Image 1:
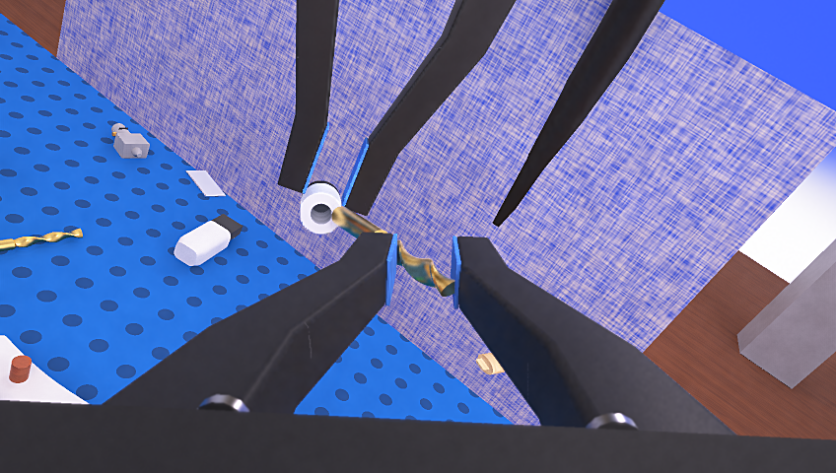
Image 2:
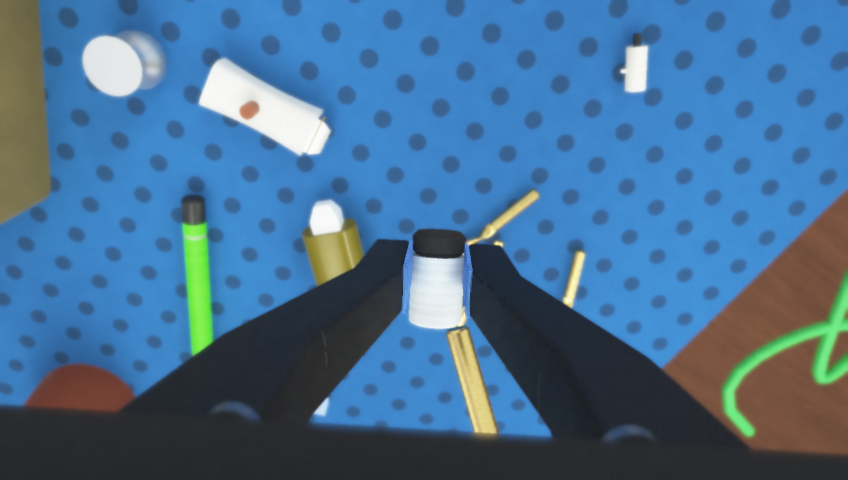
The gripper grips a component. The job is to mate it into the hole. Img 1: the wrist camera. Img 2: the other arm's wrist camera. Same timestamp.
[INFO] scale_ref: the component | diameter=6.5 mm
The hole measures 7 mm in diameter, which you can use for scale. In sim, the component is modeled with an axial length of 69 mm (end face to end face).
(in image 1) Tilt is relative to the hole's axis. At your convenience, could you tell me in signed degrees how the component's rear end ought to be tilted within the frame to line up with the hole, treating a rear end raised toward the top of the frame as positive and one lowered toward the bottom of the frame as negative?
+2°
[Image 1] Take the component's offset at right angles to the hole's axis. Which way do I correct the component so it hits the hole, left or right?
left
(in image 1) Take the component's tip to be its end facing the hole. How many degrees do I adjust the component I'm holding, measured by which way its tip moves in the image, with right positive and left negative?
19°
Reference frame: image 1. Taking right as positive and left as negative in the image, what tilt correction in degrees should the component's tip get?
19°
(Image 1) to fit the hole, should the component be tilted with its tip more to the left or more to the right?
right
